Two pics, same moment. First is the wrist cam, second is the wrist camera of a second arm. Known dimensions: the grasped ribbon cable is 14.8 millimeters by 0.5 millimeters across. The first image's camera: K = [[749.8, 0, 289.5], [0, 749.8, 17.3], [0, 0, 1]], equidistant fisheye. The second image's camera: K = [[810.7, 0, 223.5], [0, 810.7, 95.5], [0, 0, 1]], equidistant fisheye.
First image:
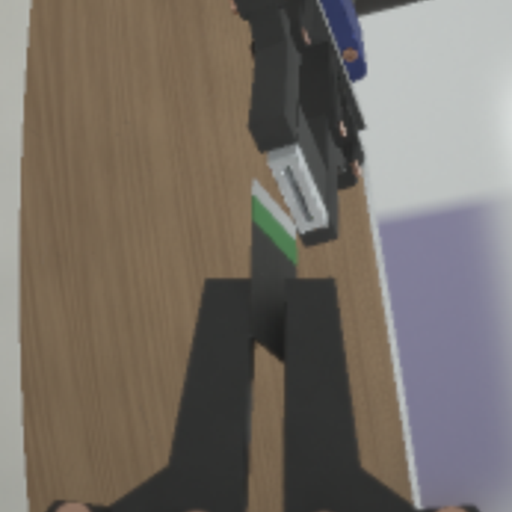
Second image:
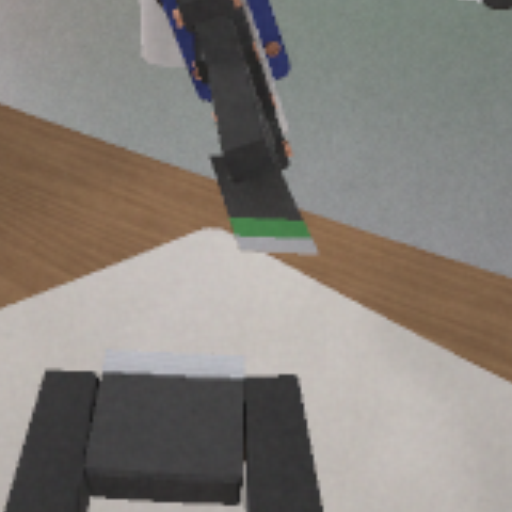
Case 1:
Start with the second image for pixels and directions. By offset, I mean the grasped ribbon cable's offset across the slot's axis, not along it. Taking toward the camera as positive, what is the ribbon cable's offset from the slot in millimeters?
2.5 mm

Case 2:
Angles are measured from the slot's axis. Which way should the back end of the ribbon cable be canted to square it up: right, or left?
It should be canted right.

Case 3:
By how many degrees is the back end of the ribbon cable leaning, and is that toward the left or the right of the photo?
11.7°, toward the left.

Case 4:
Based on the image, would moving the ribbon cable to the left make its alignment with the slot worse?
No

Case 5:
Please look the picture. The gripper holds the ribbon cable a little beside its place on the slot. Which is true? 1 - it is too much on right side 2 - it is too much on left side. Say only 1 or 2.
1
